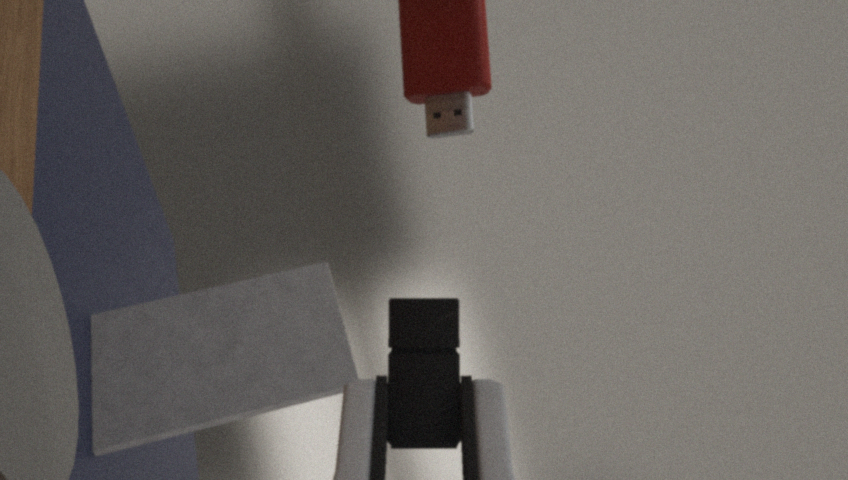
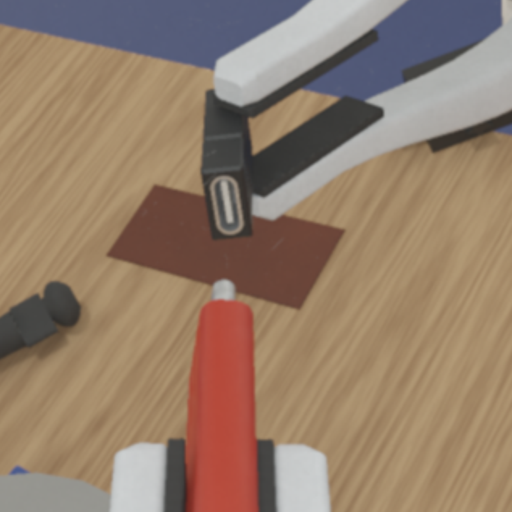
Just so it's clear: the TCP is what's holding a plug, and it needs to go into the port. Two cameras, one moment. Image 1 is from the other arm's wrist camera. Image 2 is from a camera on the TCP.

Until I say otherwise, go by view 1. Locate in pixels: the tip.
(450, 134)
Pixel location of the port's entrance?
(423, 299)
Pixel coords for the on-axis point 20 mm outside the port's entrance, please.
(423, 181)
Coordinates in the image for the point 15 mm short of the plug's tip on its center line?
(444, 51)
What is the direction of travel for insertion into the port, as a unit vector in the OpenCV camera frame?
[0.00, 0.99, -0.15]
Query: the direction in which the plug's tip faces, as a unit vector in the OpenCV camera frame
[0.06, 0.99, -0.15]
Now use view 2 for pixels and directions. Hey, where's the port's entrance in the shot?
(227, 205)
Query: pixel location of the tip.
(220, 306)
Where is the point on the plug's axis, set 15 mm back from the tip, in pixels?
(219, 399)
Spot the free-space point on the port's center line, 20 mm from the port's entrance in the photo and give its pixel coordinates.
(224, 295)
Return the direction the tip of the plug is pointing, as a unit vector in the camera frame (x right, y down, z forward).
[0.01, -0.59, 0.81]
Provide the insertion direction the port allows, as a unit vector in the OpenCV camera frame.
[0.03, -0.54, 0.84]
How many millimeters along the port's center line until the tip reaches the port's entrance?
28.1 mm
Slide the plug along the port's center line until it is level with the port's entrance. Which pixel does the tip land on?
(224, 177)
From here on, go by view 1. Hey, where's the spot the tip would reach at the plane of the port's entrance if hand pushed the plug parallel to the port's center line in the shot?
(451, 299)
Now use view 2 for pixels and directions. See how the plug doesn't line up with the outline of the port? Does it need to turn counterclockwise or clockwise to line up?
counterclockwise
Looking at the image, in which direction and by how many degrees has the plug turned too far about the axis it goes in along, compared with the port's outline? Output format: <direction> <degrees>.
clockwise 15
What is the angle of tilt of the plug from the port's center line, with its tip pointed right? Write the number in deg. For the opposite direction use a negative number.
-1
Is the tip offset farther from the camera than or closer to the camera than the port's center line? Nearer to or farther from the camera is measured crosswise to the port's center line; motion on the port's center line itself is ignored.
closer
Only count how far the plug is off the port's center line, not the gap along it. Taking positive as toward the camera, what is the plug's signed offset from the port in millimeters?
+4.5 mm
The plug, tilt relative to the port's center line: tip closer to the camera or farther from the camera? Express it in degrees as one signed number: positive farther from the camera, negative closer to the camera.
-3
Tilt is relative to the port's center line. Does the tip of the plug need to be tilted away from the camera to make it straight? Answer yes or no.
yes
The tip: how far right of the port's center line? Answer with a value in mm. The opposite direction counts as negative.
-0.4
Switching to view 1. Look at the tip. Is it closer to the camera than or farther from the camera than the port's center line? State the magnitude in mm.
0.2 mm closer
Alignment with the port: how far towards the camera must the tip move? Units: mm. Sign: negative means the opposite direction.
-0.2
